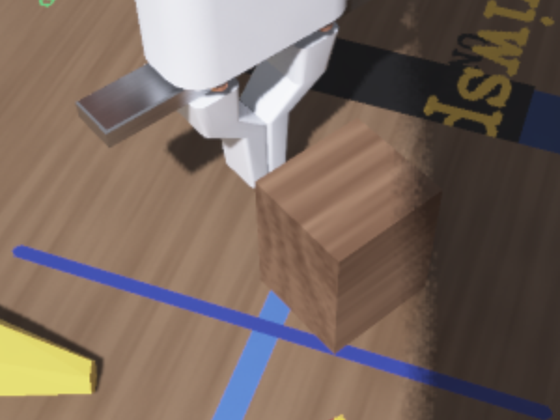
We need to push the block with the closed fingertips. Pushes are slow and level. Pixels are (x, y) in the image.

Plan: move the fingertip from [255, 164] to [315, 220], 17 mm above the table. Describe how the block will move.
It slides along with almost no turn.
